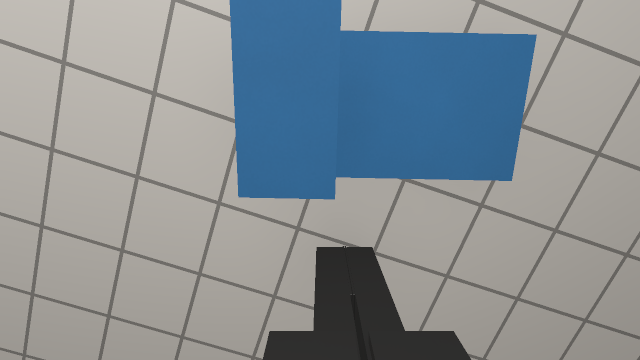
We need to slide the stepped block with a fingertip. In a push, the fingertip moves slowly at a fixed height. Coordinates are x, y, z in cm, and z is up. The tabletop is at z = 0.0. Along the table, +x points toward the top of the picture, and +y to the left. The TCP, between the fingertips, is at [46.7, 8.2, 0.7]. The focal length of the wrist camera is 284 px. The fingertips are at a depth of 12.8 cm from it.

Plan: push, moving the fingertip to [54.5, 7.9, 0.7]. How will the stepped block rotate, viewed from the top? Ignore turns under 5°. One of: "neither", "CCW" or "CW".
neither
